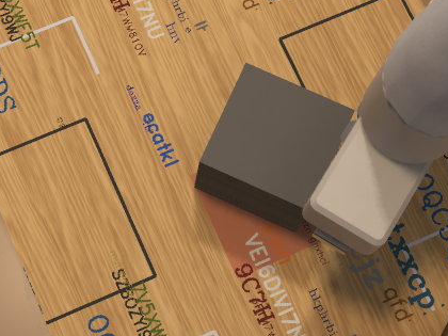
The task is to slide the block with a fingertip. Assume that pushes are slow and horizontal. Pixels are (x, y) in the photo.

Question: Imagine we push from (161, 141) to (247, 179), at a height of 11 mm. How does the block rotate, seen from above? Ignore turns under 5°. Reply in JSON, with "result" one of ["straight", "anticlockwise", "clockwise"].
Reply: {"result": "anticlockwise"}

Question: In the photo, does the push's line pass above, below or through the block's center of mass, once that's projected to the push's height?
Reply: Below it

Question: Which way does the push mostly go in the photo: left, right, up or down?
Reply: right
